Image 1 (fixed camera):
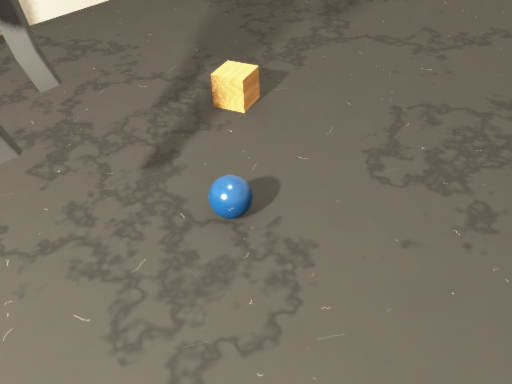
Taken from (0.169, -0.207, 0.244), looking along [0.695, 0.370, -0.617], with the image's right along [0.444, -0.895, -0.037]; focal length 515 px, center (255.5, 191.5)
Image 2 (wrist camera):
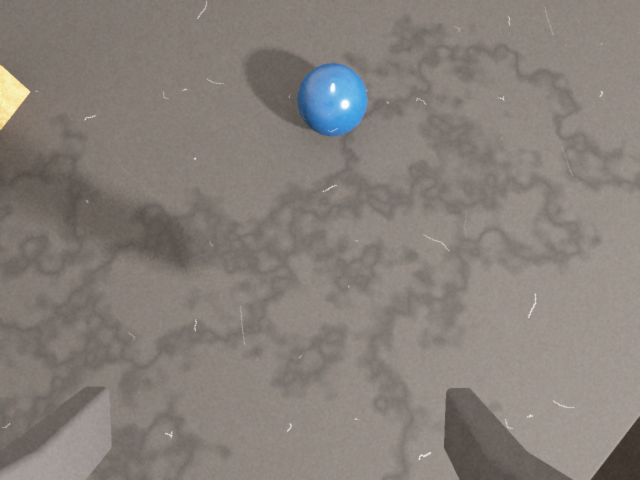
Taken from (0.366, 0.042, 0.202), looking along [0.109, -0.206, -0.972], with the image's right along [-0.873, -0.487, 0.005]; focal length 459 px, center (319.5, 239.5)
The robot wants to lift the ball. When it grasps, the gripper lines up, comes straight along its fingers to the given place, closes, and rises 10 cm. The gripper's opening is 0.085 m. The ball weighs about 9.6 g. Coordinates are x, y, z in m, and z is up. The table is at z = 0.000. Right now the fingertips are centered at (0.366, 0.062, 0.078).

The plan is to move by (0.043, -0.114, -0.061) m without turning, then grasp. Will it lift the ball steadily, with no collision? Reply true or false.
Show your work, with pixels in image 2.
Open fingertips: (238, 109) and (430, 111)
Their height above the table: 0.017 m
Way in: clear.
The fingers overlap it by 0.012 m from their tips.
Width at the pads: 0.029 m
Once gripped, the pads press on it about 10° from head-on.
Weight: about 9.6 g
Center of mass: (332, 100)
The pads can hold that.
Answer: true
